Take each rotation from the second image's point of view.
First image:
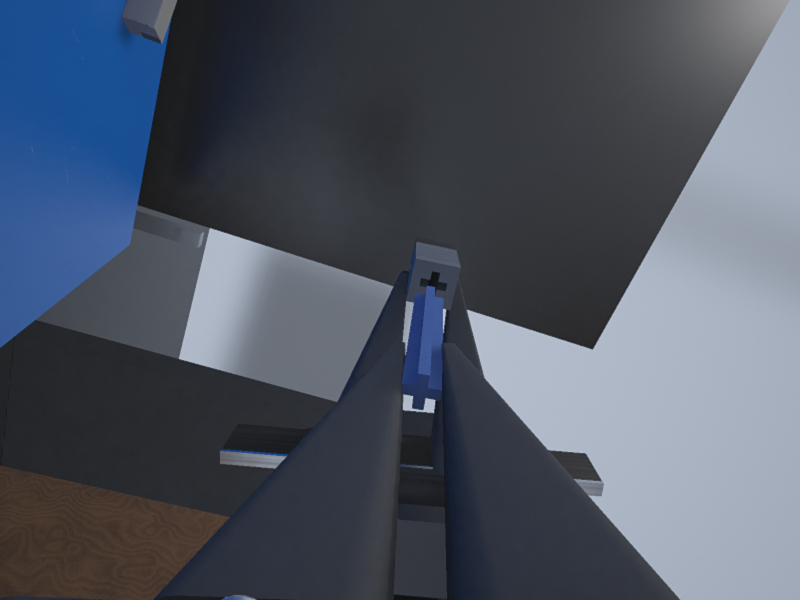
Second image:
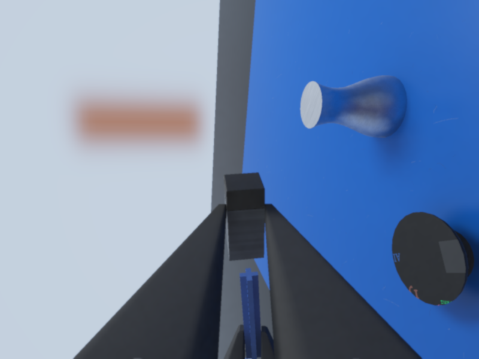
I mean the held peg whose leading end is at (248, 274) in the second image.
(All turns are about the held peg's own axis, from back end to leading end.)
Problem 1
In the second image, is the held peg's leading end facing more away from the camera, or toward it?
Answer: toward

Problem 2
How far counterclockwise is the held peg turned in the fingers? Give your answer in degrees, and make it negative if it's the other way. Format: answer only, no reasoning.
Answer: 9
